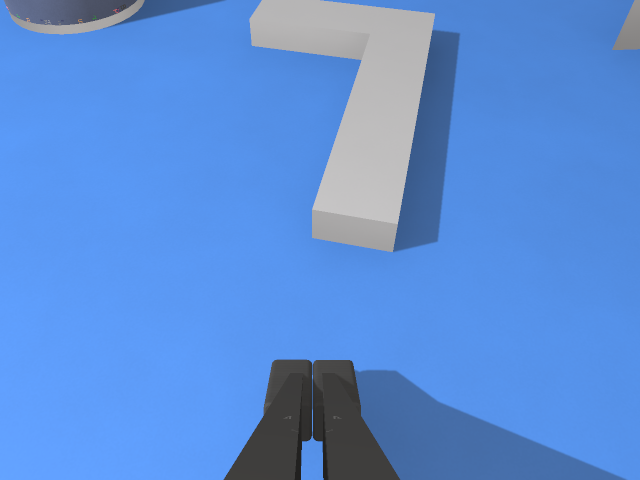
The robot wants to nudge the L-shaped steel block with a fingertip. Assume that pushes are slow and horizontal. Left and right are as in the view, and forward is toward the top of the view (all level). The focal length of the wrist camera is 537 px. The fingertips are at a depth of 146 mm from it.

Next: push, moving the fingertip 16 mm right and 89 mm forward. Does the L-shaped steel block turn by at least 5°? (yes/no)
no

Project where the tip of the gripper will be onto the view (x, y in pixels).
(356, 162)
